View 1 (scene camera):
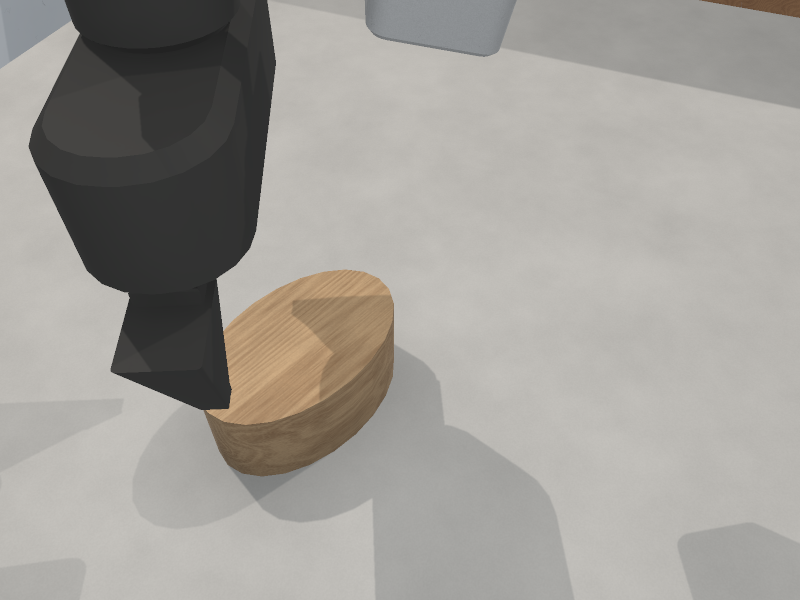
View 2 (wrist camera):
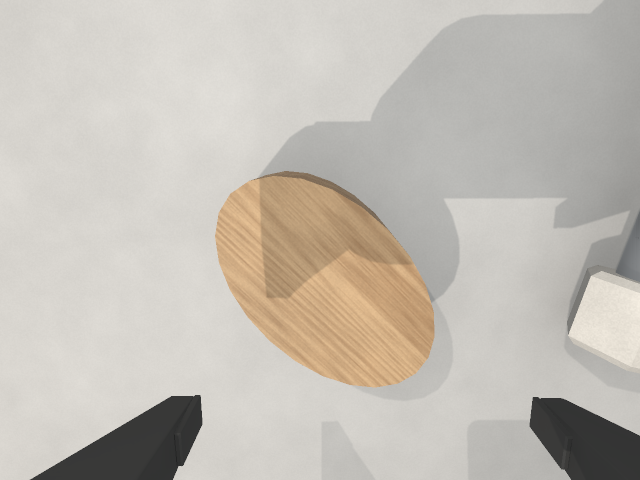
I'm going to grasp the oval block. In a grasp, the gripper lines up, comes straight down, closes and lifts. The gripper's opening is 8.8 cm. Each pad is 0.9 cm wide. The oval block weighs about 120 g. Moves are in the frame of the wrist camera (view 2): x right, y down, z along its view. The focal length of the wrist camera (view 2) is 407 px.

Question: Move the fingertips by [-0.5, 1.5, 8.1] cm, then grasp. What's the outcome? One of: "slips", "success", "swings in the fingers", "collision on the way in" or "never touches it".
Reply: never touches it
